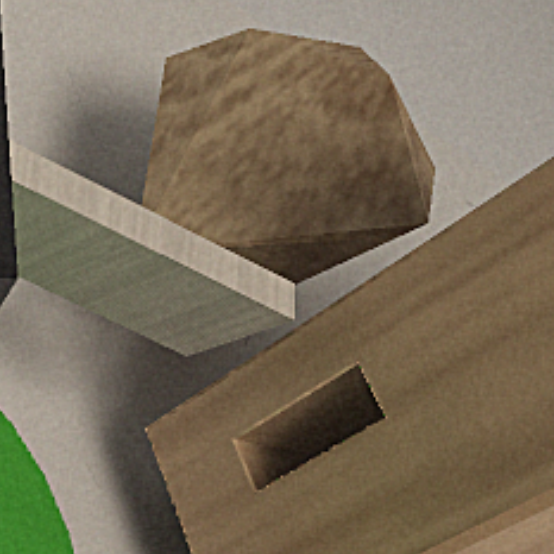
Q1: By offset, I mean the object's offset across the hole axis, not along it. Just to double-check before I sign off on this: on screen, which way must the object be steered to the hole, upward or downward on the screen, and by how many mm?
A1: Downward, 10.9 mm
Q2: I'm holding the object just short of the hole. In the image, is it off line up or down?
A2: up
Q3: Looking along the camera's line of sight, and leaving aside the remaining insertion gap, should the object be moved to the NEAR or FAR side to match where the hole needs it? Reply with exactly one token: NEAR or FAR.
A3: NEAR
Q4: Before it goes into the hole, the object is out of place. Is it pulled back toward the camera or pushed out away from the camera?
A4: Pushed out
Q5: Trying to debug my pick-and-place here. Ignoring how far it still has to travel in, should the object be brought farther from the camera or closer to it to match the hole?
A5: Closer
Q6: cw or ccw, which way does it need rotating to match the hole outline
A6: ccw
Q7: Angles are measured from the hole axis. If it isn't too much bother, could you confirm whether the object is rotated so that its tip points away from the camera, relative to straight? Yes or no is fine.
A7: No
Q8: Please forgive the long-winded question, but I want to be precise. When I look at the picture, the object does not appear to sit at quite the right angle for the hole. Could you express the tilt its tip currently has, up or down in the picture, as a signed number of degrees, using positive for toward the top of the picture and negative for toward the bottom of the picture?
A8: -11°
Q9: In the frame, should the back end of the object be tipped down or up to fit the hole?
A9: down
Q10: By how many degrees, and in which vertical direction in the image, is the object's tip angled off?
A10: 11° down
